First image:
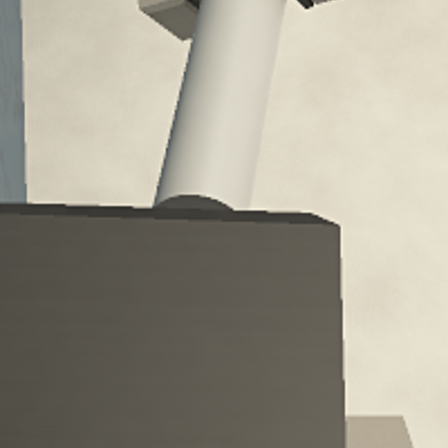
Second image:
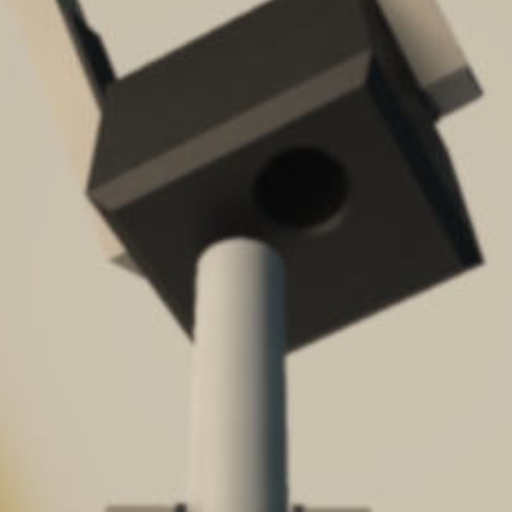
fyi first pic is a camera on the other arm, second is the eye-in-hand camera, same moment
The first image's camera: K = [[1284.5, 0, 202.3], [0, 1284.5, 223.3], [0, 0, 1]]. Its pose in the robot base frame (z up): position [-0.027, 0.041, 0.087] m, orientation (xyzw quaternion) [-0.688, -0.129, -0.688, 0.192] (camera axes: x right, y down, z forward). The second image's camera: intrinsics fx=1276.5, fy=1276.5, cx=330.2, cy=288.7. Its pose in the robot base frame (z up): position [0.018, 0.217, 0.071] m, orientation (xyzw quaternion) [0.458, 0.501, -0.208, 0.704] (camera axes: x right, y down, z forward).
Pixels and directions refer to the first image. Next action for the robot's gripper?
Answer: Tilt the gripped peg's rear end 8.3 degrees left and 12.1 degrees towards the camera, pivoting on its tip. Shift the gripped peg 10 mm left and 3 mm towards the camera. Then push it straight in.
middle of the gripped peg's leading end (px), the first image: (198,226)
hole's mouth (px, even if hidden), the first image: (94,245)
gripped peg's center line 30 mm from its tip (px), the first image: (240,18)
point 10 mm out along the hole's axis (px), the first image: (101,151)
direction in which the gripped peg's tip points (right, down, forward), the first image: [-0.15, 0.77, -0.62]
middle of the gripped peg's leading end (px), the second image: (241,270)
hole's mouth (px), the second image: (303,192)
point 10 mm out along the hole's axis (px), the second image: (308,238)
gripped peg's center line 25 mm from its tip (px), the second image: (239,458)
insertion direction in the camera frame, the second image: [-0.07, -0.54, 0.84]
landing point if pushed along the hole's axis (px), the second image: (240,251)
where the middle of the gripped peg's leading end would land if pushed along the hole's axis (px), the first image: (197,262)
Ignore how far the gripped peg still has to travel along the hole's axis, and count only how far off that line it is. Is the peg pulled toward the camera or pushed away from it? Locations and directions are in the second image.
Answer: pushed
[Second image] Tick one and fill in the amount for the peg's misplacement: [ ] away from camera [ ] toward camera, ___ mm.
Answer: Away from camera, 7 mm
